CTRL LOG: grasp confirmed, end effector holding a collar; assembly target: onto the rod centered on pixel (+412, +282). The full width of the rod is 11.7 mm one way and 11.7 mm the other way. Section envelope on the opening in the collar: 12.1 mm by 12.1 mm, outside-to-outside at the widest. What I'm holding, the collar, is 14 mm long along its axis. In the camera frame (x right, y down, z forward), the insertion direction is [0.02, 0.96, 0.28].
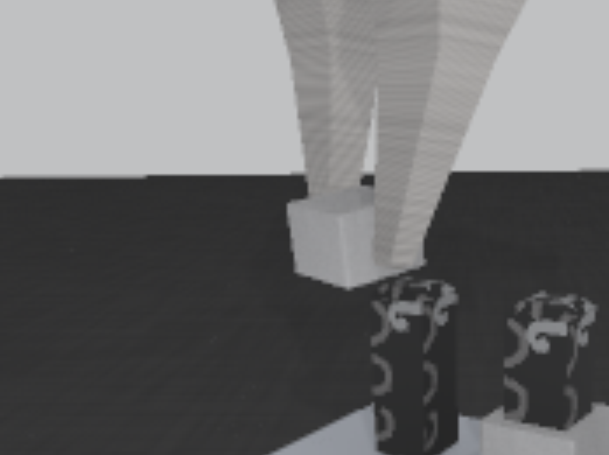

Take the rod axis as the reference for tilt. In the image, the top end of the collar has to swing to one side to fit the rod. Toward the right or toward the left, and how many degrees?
Toward the right, 4°

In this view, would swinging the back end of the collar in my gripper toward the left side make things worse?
Yes

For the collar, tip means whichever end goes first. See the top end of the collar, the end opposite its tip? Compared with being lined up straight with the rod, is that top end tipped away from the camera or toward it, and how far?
Toward the camera, 5 degrees.

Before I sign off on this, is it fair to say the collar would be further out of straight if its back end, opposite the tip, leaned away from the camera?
No

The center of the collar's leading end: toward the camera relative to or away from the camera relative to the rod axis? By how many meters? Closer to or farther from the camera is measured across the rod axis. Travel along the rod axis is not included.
Hard to tell from this view: somewhere between 0.0050 m away and 0.0180 m away. I'd look again from closer, or from another side.

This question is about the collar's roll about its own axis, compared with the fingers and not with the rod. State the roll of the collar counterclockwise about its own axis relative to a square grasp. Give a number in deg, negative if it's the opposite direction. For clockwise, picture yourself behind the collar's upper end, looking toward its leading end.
8

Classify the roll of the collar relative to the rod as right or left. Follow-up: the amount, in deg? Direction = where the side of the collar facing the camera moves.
Left, 17°

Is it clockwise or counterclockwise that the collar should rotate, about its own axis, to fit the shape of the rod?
Counterclockwise

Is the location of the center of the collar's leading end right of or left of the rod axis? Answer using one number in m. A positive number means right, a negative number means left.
-0.0098

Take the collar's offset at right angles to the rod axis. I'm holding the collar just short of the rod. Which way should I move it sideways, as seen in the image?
Right.
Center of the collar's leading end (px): [360, 269]
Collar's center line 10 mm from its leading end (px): [354, 218]
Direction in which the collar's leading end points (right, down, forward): [0.08, 0.93, 0.36]
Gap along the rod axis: 0.0013 m
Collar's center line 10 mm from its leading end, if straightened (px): [358, 217]
